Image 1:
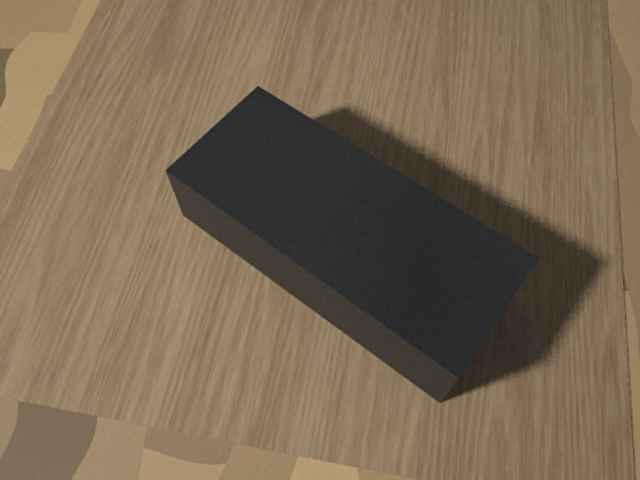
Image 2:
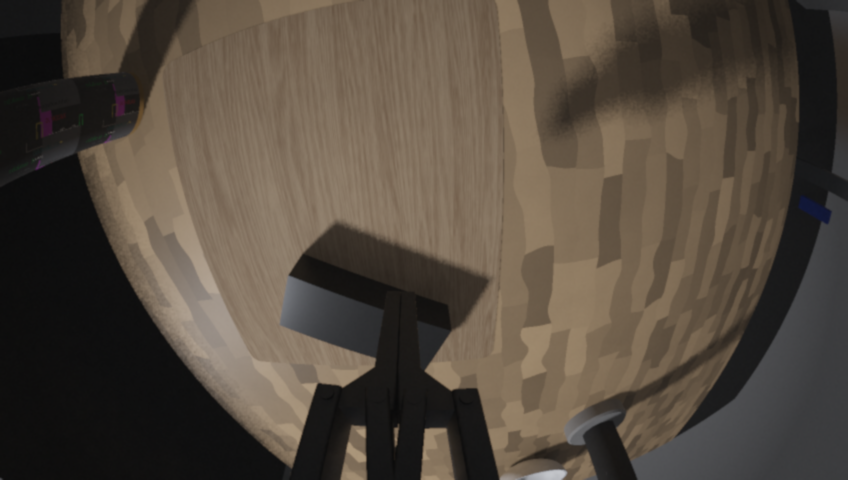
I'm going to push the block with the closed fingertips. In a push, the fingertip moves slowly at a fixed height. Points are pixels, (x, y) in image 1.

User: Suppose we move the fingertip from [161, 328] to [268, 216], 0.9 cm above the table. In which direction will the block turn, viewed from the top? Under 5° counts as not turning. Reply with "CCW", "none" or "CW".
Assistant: CW
